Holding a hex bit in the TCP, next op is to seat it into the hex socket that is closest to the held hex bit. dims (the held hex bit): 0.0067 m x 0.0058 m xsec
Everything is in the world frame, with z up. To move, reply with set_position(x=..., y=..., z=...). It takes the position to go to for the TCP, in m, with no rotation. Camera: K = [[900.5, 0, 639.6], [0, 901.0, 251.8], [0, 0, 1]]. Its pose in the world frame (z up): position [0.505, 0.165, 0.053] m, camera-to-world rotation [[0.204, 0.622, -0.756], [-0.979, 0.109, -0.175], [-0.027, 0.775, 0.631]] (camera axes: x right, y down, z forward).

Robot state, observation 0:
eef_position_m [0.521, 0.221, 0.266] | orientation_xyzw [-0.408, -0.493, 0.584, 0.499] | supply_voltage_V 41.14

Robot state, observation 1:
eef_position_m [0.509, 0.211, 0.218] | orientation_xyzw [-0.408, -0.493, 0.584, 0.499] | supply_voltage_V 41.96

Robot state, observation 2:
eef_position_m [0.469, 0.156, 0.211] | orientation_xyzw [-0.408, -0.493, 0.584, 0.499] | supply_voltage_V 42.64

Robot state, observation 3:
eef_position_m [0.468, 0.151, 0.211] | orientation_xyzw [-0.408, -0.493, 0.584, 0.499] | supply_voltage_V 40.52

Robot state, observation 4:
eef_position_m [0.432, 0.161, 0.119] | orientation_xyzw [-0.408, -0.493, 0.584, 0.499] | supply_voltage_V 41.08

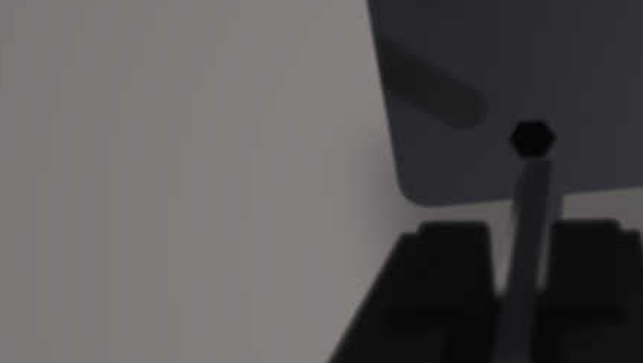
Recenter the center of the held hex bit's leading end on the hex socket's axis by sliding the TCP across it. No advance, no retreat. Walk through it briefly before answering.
Now at [0.432, 0.161, 0.119]
Move by [0.000, 0.000, -0.001]
x: 0.432 + 0.000 = 0.432
y: 0.161 + 0.000 = 0.161
z: 0.119 - 0.001 = 0.118
Answer: set_position(x=0.432, y=0.161, z=0.118)
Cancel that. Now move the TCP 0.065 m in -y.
set_position(x=0.432, y=0.096, z=0.119)
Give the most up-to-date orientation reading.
[-0.408, -0.493, 0.584, 0.499]
